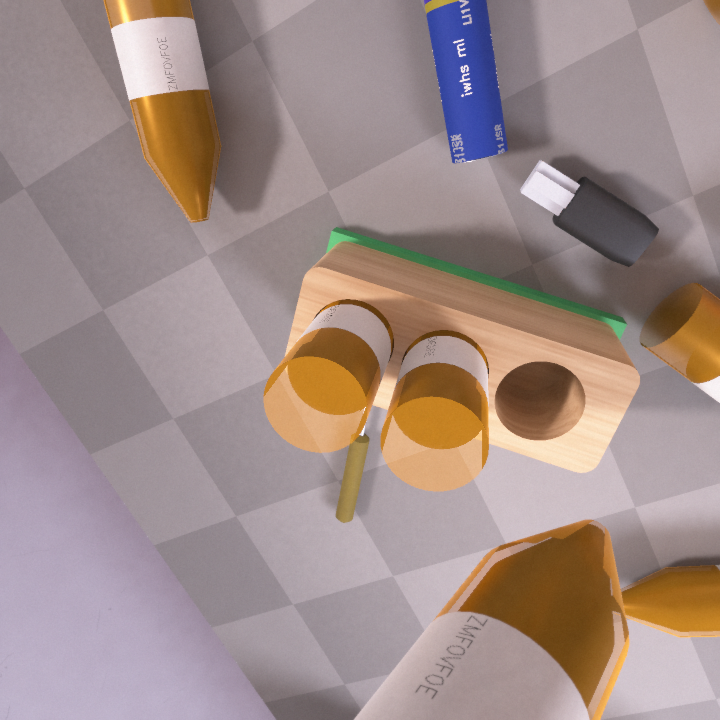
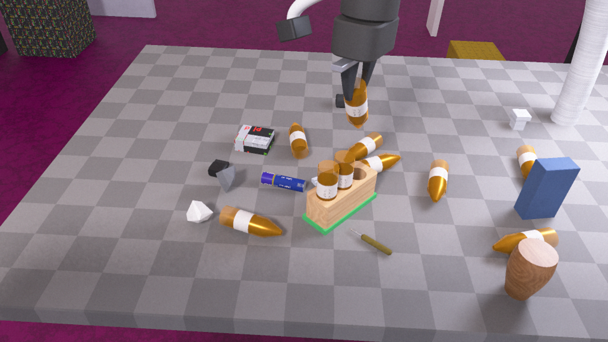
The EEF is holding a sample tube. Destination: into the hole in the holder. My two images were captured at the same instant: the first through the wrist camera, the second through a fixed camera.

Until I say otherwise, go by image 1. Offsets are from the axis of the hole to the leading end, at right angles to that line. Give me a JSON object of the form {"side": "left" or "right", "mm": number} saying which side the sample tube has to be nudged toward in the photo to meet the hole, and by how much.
{"side": "left", "mm": 5.6}

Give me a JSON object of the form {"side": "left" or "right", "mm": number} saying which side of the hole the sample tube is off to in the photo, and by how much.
{"side": "right", "mm": 5.6}

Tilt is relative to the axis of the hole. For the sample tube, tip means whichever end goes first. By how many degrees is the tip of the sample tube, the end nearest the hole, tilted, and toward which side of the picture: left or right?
26° to the right

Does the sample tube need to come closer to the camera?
No.

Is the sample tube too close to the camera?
Yes.

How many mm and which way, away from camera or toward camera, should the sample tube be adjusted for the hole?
6.0 mm away from the camera.
